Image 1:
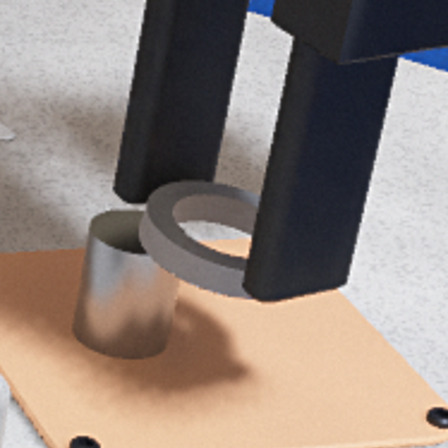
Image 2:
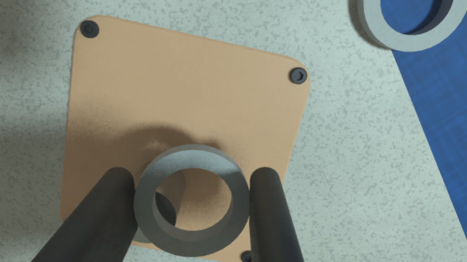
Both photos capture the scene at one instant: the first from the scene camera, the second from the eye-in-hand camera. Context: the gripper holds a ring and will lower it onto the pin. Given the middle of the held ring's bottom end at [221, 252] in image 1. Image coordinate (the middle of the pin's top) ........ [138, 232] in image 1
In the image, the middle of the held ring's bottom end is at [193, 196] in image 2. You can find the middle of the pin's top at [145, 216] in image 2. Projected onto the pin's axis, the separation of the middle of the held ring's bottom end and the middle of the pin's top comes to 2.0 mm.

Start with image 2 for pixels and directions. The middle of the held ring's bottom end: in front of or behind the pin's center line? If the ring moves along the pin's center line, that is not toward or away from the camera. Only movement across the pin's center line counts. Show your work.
Image 2: leading end at [193, 196], pin at [145, 216]
Image 1: leading end at [221, 252], pin at [138, 232]
Let g be the gap along the axis, d the offset away from image 2's camera, and s the offset to the right in image 2
s ≈ 12.0 mm
In image 2 it looks -10.6 mm out along the axis: 0.55 g + 0.83 d - 0.08 s = -10.6
In image 1 it looks -1.2 mm out along the axis: 0.89 g - 0.16 d - 0.42 s = -1.2
Solving: g = 2.0 mm, d = -12.9 mm
Final answer: In front
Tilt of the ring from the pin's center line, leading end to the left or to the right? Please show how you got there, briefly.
Leading end at [193, 196]
10 mm back along its center line: [193, 211]
If it were straight, that would be at [189, 213]
The difference has a component of 2.4 px to the right
At about 3.62 px/mm, that's 2.4 / 3.62 = 0.7 mm
Its back end leans asin(0.7 / 10) = 4° that way, so its leading end points to the left
Final answer: Left
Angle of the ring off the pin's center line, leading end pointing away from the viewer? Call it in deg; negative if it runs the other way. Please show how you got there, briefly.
If it were straight, the ring would be seen about 29° from end-on
It's seen about 24° from end-on
Its back end leans 29 - 24 = 5° toward the viewer, so its leading end points away from the viewer
Final answer: +5
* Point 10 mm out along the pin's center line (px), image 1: [146, 187]
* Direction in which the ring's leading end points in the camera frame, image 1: [-0.18, 0.84, 0.52]
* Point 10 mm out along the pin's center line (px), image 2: [137, 235]
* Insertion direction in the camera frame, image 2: [0.00, -0.30, 0.95]
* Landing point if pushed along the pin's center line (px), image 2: [194, 193]
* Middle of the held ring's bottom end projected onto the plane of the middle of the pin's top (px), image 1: [219, 261]
